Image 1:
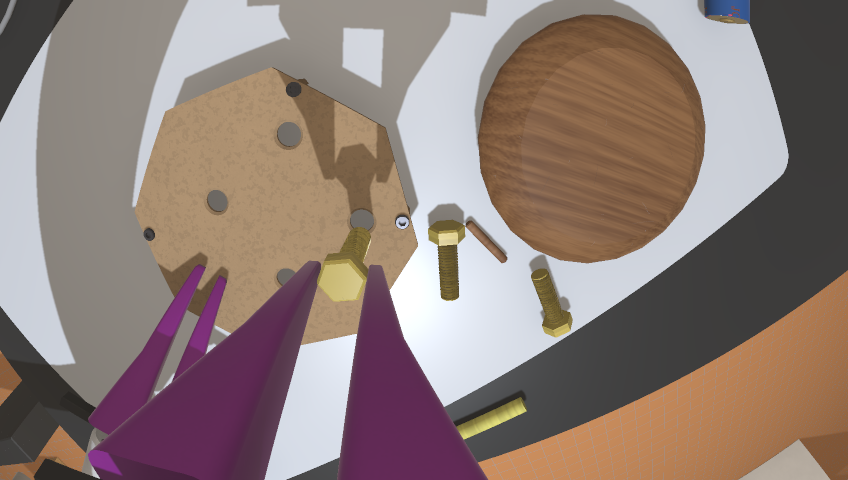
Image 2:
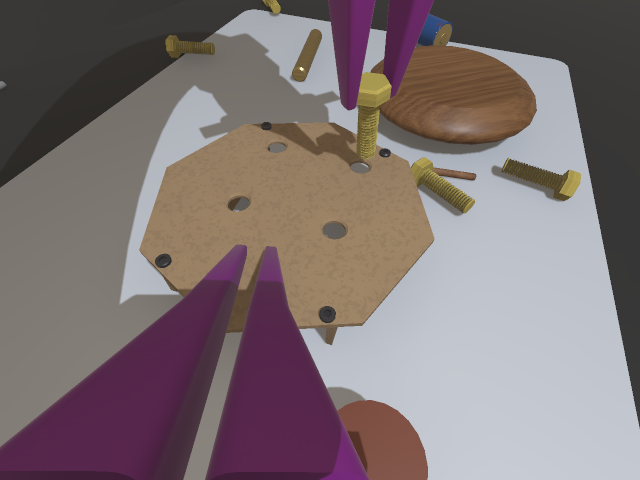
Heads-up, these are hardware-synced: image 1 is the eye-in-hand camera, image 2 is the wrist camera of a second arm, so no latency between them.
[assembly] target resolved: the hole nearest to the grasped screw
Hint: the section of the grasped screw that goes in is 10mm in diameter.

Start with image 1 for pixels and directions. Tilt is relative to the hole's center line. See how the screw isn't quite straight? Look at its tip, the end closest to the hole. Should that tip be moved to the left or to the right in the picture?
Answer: Left
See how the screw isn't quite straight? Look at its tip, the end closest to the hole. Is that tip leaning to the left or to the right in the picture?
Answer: Right
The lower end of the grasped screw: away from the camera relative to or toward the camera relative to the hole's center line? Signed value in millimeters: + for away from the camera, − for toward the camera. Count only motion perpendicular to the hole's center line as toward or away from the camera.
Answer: 2.9
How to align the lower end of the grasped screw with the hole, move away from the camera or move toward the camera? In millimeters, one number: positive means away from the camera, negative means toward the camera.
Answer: -2.9
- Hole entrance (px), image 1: (361, 222)
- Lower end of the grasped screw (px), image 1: (359, 237)
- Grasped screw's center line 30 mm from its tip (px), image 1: (346, 269)
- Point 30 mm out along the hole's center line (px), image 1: (354, 250)
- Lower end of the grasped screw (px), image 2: (365, 153)
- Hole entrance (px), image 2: (360, 165)
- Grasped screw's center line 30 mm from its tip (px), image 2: (369, 101)
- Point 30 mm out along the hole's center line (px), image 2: (366, 117)
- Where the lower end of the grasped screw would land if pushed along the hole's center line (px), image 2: (363, 168)
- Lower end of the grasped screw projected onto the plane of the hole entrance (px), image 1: (362, 228)
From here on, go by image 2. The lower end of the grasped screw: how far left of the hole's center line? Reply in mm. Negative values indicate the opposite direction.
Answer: -2.1
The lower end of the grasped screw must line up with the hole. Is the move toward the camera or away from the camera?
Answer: Away
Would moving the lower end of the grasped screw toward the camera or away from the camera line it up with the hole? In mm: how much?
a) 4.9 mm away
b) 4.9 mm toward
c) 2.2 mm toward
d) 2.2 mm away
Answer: d
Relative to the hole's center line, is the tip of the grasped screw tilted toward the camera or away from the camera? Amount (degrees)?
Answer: Away, 3°
